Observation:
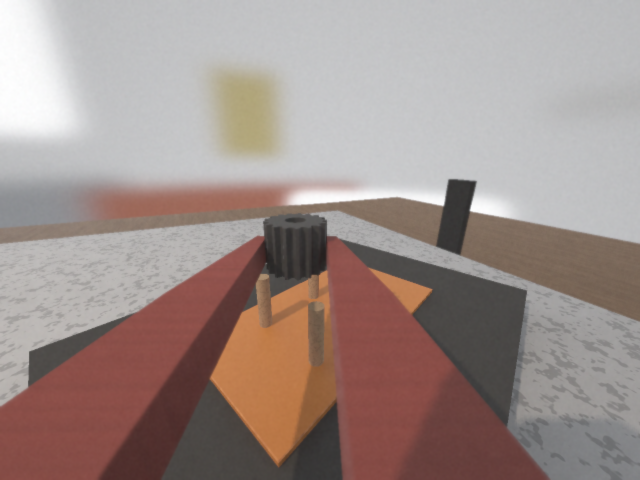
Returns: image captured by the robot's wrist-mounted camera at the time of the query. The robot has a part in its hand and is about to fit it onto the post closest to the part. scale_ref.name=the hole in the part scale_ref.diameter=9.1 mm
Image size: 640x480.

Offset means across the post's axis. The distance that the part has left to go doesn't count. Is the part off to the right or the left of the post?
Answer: It's off to the left.

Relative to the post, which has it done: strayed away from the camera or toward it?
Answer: away
